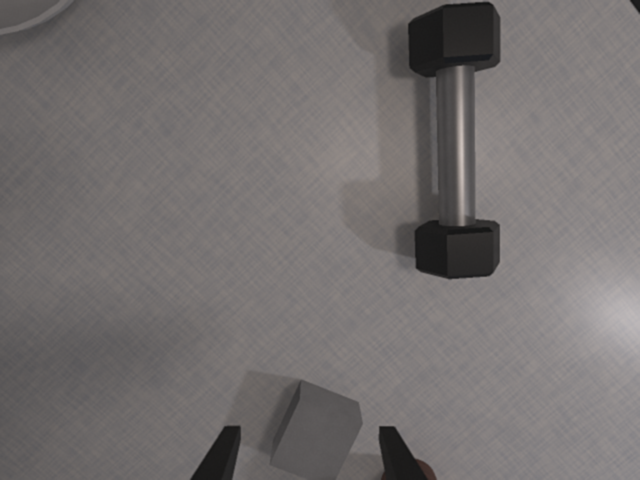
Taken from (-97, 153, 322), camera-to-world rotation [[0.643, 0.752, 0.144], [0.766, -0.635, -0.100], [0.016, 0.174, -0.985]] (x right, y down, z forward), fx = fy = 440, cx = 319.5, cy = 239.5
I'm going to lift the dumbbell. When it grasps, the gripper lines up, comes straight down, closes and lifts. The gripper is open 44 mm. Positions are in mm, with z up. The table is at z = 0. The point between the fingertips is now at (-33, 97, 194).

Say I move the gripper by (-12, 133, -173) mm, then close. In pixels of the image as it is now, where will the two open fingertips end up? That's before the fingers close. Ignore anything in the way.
(418, 146) and (483, 147)

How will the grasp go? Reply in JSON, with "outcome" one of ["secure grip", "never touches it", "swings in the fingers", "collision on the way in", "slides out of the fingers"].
{"outcome": "secure grip"}

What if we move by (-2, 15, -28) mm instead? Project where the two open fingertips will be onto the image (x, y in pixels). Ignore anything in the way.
(280, 359) and (396, 360)

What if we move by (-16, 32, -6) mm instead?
(285, 325) and (422, 326)

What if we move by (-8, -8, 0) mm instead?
(205, 429) and (343, 429)

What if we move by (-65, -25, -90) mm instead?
(145, 265) and (233, 266)
